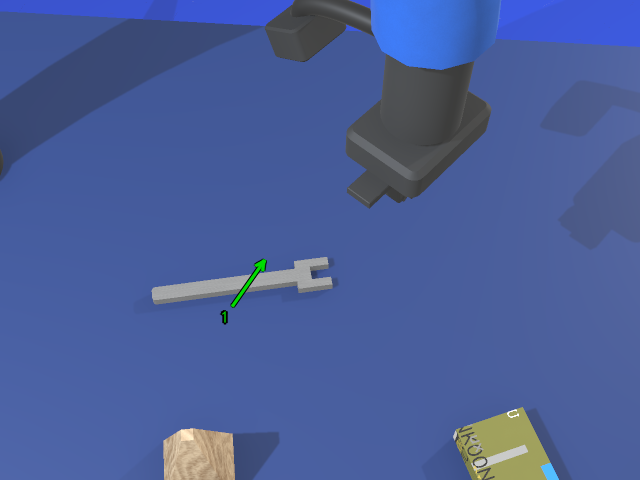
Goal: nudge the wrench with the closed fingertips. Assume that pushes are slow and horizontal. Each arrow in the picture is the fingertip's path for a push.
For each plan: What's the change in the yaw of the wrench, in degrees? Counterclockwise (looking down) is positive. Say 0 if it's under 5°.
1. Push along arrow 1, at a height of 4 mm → -23
